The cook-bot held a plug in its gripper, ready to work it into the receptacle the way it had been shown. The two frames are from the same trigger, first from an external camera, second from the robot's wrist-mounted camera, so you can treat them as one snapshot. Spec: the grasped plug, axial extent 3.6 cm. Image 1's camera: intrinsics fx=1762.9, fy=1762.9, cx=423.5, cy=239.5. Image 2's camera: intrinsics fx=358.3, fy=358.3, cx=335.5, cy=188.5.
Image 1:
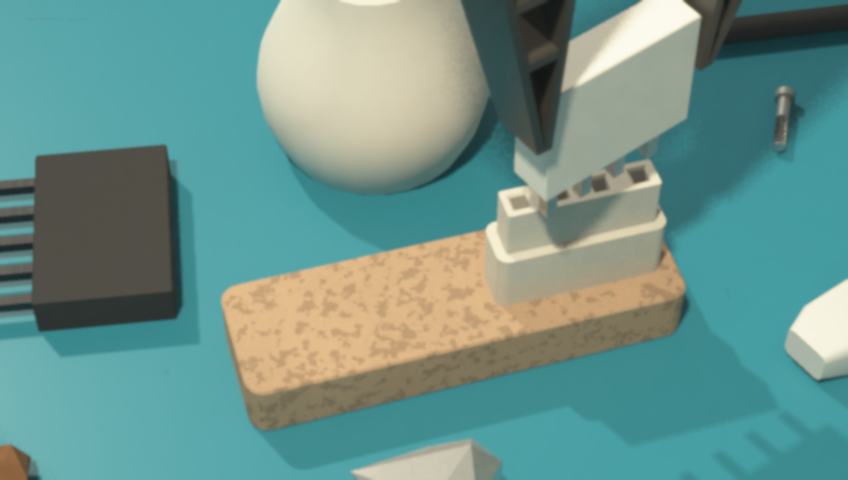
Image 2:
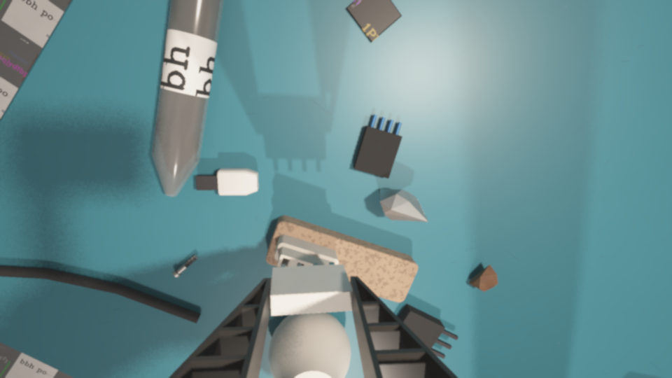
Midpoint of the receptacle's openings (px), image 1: (580, 187)
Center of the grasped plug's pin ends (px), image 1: (598, 181)
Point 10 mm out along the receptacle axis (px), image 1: (584, 151)
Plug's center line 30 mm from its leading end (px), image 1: (608, 66)
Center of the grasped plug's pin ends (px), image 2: (307, 265)
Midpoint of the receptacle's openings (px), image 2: (307, 268)
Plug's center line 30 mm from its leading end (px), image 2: (311, 296)
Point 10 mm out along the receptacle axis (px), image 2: (307, 277)
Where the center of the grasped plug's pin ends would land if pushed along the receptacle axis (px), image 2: (307, 260)
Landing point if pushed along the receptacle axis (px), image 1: (595, 201)
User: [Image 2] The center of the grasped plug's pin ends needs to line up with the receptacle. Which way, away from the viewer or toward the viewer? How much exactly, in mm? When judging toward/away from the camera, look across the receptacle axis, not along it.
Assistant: Away, 4 mm
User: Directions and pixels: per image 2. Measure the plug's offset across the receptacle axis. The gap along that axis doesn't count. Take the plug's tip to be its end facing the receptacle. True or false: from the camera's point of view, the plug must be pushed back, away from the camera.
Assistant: True
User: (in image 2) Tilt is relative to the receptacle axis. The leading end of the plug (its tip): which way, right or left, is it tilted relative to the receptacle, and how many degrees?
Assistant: Left, 2°
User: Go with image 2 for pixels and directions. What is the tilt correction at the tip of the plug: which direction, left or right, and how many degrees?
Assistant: Right, 2°
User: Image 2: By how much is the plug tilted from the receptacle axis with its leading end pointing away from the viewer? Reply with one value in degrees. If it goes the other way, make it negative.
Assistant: 1
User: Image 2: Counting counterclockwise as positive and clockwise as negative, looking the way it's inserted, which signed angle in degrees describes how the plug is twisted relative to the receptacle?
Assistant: 20°
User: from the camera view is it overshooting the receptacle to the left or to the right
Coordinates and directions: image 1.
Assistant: to the right
